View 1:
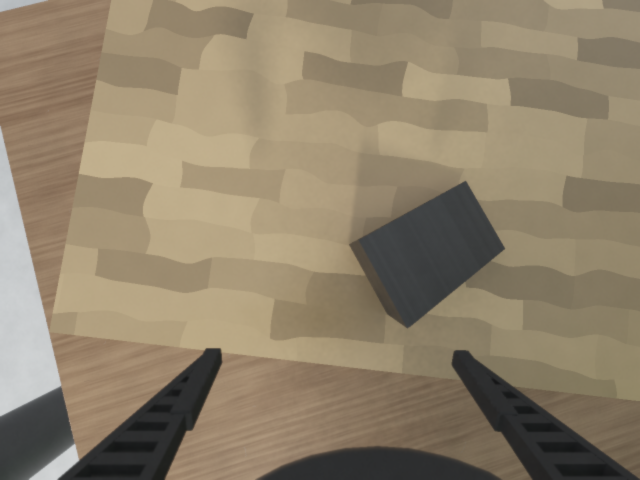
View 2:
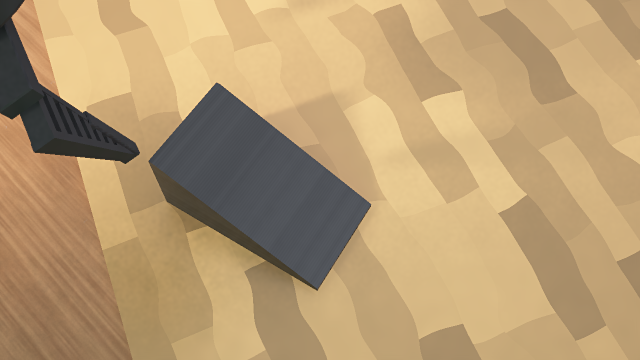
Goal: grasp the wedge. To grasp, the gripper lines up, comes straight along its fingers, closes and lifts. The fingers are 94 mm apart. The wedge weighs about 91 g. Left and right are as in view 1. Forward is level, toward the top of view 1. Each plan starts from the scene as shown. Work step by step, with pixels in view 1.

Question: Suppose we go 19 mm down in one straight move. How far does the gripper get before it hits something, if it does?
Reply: Path of the gripper's tip: (338, 356) to (334, 343)
Height above the table: 69 mm to 50 mm
Nothing is in the way.
Answer: All the way

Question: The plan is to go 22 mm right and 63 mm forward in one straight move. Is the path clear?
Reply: Path of the gripper's tip: (338, 356) to (388, 204)
Height above the table: 69 mm to 69 mm
Nothing is in the way.
Answer: Yes.

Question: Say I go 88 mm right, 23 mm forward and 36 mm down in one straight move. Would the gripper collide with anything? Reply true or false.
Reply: Path of the gripper's tip: (338, 356) to (493, 290)
Height above the table: 69 mm to 34 mm
After 84 mm, a finger hits the wedge at (387, 291).
Answer: true
